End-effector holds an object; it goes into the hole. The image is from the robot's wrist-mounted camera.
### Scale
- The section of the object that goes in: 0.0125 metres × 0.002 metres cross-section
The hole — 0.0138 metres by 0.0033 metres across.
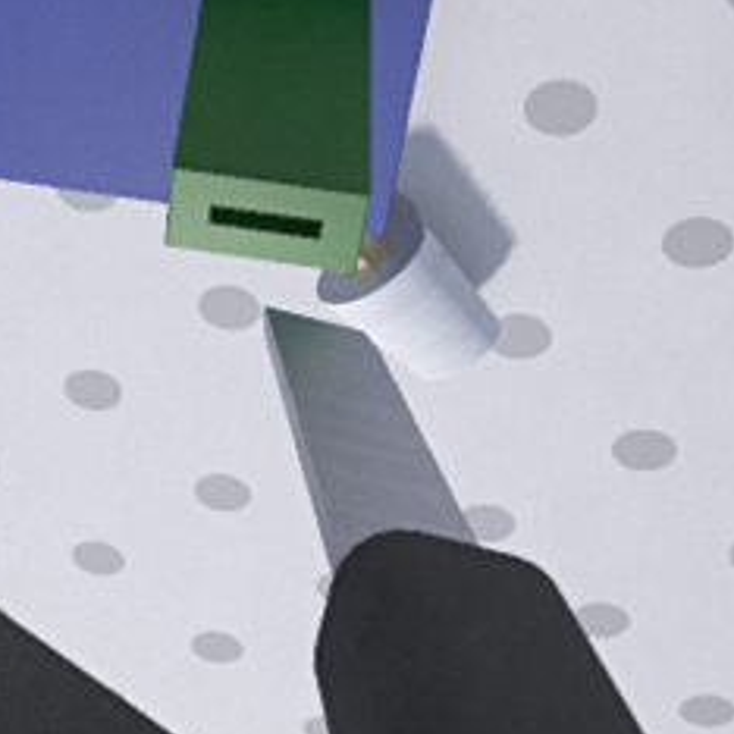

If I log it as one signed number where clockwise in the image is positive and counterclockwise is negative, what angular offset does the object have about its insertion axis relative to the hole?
8.7°
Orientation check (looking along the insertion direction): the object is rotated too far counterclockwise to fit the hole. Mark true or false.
False
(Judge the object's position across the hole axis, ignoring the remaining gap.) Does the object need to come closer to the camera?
Yes.
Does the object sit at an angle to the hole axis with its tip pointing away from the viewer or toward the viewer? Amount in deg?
29.1° away
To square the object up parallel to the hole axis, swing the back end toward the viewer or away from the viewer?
away
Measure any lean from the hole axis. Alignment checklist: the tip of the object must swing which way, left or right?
right
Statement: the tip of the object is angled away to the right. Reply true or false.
false
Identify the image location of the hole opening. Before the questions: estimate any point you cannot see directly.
[265, 222]
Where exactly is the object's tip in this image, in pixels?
[313, 322]
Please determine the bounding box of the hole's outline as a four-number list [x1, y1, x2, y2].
[207, 204, 323, 240]
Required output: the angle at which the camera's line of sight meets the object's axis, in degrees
19.3
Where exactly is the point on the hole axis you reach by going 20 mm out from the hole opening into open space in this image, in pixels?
[253, 349]
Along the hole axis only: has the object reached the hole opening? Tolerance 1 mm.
no
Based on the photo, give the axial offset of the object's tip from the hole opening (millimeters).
11.8
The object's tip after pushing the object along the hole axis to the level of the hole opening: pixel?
[316, 249]
